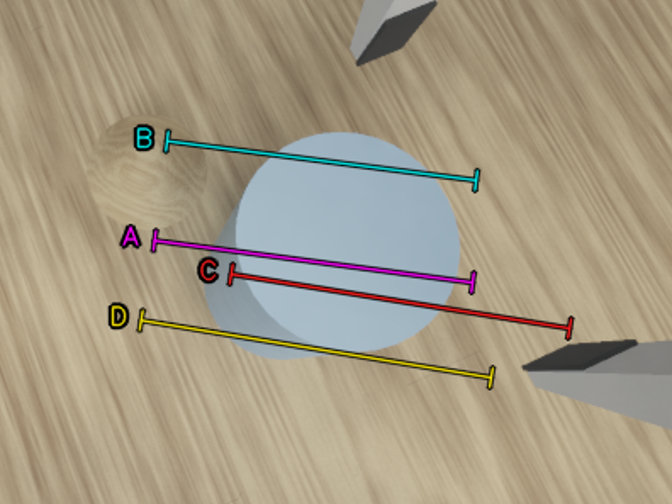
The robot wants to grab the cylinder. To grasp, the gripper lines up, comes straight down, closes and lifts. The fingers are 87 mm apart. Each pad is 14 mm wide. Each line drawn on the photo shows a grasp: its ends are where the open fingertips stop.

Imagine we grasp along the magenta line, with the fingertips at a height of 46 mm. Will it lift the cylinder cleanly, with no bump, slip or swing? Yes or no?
Yes
